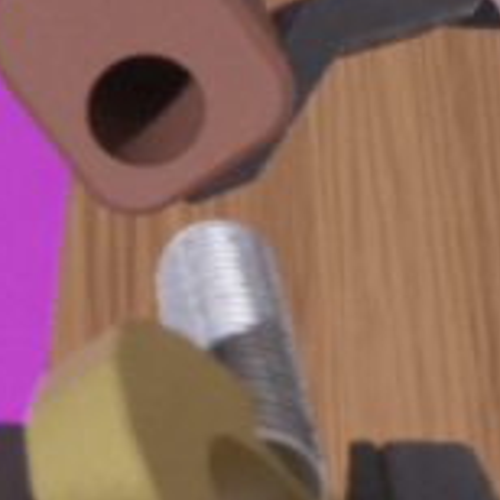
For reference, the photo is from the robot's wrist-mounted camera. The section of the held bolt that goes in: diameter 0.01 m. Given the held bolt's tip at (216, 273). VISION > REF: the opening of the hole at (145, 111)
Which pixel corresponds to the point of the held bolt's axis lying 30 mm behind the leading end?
(246, 462)
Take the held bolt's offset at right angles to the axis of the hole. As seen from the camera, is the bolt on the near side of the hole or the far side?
far
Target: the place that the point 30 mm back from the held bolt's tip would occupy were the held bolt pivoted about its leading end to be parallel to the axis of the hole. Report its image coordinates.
(250, 462)
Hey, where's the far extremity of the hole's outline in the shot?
(154, 166)
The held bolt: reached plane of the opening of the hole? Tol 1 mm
no
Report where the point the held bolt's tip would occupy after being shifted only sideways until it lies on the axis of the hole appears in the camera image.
(156, 208)
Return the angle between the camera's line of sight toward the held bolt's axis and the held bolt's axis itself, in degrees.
25°
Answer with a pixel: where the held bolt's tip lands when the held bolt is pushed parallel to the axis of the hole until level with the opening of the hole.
(197, 168)
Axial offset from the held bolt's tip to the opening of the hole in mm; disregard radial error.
23.8 mm
